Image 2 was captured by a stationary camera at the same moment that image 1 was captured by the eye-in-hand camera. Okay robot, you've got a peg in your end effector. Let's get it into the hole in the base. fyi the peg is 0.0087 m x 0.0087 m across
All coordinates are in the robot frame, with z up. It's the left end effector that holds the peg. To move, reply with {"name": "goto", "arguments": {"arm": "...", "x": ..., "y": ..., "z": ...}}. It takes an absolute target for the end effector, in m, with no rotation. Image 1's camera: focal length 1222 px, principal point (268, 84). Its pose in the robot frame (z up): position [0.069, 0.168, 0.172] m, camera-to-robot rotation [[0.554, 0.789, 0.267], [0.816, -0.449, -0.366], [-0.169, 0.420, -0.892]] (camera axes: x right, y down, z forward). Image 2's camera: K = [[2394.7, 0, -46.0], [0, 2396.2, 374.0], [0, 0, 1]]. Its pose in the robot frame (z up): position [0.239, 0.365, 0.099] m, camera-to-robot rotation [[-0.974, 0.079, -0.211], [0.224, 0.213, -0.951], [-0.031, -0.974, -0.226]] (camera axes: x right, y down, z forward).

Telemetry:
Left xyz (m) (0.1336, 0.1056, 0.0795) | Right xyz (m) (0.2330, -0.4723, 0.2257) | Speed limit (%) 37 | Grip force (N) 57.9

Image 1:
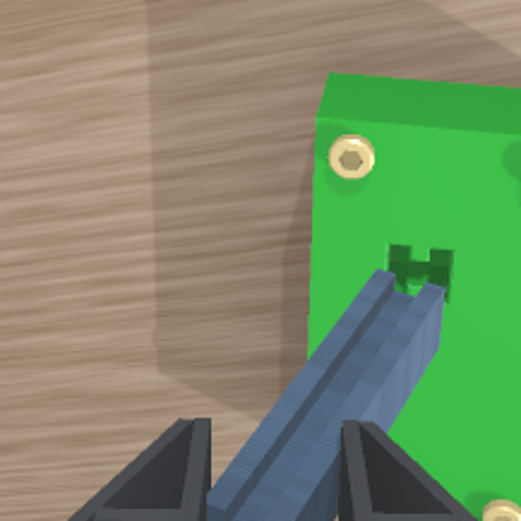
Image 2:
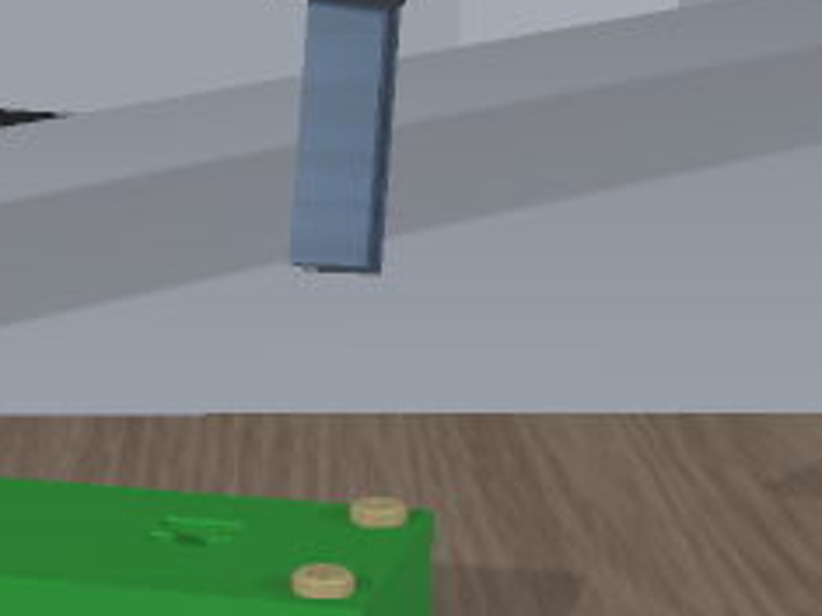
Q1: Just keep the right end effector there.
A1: {"name": "goto", "arguments": {"arm": "right", "x": 0.2330, "y": -0.4723, "z": 0.2257}}
